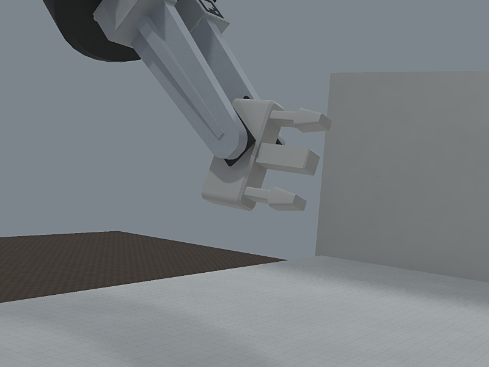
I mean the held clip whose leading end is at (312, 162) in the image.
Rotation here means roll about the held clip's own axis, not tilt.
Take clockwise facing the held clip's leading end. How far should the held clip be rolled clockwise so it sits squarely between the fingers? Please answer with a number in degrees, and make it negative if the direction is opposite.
-14.9
